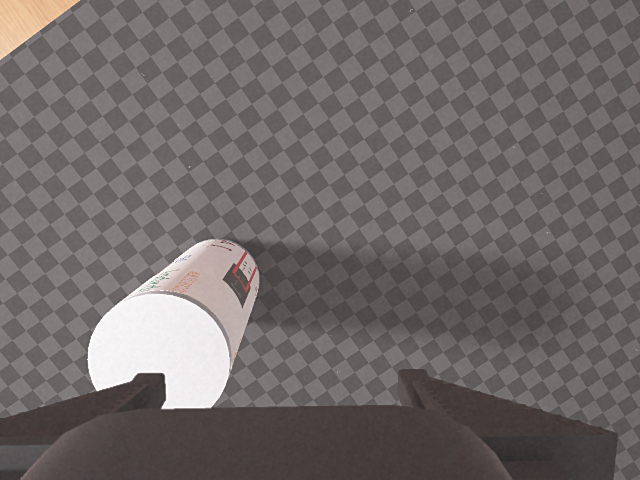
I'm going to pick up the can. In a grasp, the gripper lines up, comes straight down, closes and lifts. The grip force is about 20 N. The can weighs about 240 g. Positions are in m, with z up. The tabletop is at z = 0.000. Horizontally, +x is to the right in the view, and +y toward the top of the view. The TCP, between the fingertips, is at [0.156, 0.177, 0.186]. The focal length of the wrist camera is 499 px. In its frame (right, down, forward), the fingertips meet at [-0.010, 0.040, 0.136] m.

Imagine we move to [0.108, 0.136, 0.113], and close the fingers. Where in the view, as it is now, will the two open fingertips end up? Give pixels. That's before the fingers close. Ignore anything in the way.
[102, 401] and [251, 399]

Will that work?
No

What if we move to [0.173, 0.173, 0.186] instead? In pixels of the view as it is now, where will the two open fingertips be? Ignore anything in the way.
[229, 397] and [458, 393]

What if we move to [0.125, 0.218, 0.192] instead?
[23, 241] and [281, 239]

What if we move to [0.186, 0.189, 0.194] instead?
[273, 351] and [517, 348]

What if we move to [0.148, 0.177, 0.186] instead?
[137, 387] and [369, 383]
